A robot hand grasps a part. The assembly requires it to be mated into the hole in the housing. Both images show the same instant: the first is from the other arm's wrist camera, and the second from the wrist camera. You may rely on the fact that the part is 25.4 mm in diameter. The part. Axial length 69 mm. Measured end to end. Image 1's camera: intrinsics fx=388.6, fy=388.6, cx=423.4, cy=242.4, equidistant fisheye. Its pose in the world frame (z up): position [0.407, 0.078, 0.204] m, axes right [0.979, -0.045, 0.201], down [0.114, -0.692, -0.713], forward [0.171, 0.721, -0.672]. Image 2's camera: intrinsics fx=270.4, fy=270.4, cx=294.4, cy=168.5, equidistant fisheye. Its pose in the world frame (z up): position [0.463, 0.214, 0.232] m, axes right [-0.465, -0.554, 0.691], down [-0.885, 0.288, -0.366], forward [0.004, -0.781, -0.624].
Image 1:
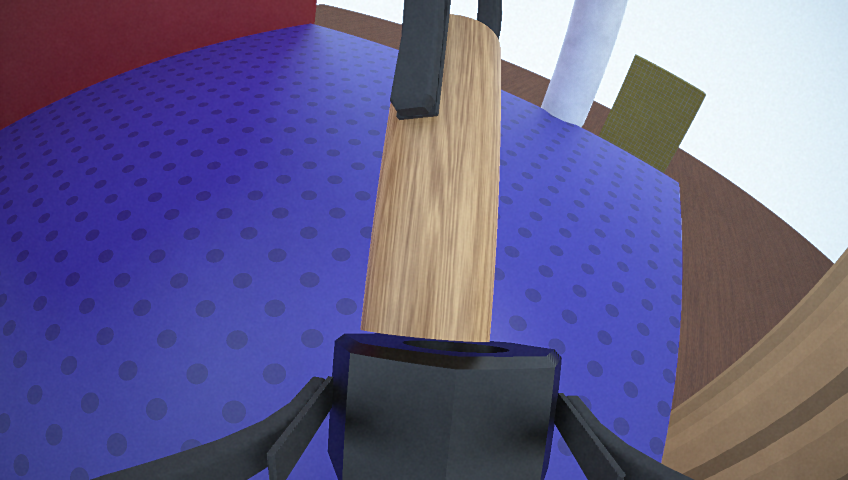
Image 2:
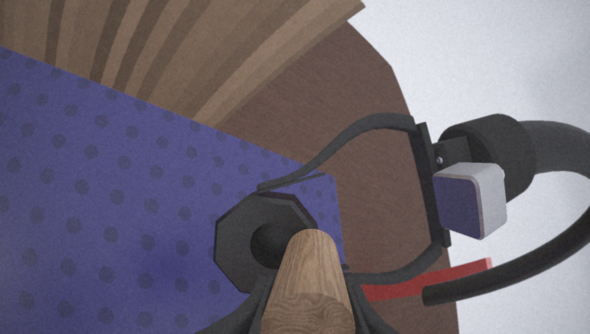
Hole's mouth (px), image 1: (455, 346)
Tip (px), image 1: (424, 336)
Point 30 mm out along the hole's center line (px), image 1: (465, 224)
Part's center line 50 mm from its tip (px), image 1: (445, 111)
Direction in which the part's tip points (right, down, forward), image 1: [-0.09, 0.97, -0.21]
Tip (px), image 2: (311, 252)
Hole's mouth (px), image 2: (274, 246)
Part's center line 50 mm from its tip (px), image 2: (309, 299)
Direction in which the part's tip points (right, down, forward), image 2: [0.07, -0.01, 1.00]
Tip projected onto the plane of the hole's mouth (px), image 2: (311, 251)
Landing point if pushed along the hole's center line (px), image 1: (423, 351)

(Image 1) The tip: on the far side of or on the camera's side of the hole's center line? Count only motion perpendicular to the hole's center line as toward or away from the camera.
Camera's side

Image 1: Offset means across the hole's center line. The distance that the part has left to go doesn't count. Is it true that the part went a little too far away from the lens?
No

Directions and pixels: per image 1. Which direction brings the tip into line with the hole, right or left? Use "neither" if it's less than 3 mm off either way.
Right

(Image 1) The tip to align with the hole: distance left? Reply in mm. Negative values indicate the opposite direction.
-7

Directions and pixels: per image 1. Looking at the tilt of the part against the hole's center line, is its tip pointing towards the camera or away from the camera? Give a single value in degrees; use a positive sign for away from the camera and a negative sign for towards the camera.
-2.5

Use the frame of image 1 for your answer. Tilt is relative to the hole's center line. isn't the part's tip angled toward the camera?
yes

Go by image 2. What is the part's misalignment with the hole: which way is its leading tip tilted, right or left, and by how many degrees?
Right, 2.5 degrees

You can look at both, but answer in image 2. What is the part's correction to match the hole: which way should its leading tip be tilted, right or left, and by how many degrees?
Left, 2.5 degrees
